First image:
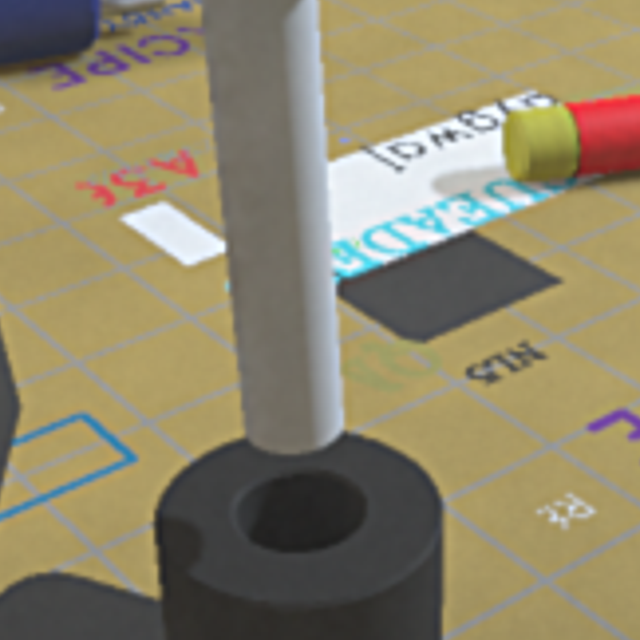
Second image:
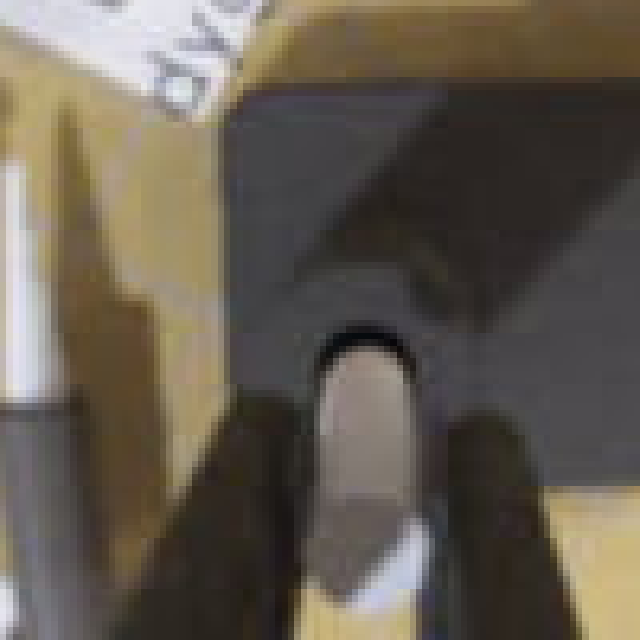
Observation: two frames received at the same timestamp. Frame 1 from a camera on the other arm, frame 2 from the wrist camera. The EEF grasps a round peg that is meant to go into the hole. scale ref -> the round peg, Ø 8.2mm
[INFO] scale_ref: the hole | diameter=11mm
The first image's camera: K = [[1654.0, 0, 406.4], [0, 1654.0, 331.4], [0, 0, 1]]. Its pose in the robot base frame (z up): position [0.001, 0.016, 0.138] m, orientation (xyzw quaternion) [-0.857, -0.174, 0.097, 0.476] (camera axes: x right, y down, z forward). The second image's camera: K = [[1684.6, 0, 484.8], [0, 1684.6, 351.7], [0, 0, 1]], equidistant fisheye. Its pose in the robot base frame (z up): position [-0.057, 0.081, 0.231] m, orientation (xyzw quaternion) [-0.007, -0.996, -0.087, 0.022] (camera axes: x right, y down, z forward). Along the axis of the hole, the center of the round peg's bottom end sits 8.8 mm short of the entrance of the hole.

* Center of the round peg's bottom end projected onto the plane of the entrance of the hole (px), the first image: [297, 508]
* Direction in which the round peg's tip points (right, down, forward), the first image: [0.03, 0.84, 0.54]
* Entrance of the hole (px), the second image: [366, 372]
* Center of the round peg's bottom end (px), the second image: [365, 388]
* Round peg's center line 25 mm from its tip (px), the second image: [365, 436]
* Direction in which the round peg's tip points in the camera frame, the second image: [-0.07, -0.15, 0.99]
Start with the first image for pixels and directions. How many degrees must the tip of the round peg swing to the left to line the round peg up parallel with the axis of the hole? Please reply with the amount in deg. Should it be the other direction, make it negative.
2
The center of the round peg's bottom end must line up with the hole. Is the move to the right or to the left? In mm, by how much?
Right, 0.1 mm
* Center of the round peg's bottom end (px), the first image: [293, 424]
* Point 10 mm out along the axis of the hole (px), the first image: [295, 412]
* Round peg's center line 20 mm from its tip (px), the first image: [276, 210]
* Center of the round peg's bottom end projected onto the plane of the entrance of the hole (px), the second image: [367, 372]
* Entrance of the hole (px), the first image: [299, 508]
